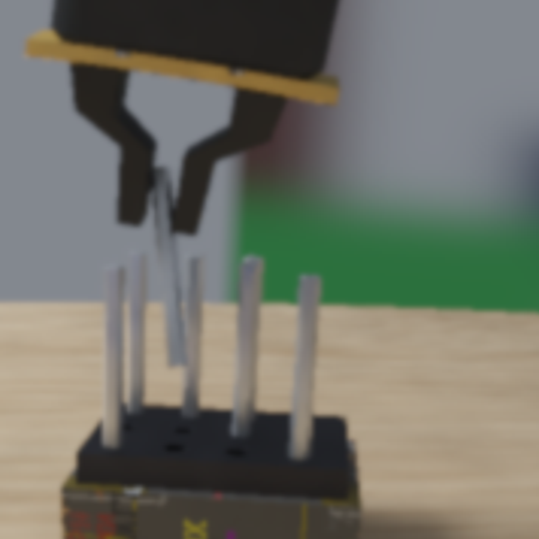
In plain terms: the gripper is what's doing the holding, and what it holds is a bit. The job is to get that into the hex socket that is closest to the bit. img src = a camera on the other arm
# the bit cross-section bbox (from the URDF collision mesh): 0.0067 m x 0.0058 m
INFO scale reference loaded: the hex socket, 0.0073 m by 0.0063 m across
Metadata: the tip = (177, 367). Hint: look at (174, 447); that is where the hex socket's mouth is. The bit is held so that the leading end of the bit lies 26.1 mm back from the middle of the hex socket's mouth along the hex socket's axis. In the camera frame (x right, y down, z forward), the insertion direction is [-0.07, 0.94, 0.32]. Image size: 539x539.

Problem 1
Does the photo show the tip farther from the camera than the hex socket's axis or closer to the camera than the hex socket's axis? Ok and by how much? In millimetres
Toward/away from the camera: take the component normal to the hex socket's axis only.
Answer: Hard to tell from this view: somewhere between 0 mm and 14 mm farther. I'd look again from closer, or from another side.

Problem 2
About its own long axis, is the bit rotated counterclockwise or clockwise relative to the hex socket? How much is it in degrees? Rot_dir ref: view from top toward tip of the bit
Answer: Unclear from this view: probably between 20° clockwise and 48° counterclockwise. I'd look again from closer, or from another side.

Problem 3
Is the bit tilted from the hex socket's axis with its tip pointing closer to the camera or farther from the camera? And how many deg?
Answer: closer, 18°

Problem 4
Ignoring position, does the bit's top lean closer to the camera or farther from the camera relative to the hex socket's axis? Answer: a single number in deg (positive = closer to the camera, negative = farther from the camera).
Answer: -18

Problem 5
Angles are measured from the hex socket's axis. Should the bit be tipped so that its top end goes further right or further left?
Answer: right

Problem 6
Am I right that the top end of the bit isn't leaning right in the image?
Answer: Yes

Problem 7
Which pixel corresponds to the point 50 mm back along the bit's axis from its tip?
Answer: (164, 215)

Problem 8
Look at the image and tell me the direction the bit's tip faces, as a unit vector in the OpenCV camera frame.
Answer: [0.10, 0.99, 0.04]

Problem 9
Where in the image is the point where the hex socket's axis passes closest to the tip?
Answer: (176, 369)

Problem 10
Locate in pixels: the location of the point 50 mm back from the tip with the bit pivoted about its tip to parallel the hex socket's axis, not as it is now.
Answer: (183, 211)

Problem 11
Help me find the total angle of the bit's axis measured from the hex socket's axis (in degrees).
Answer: 19°
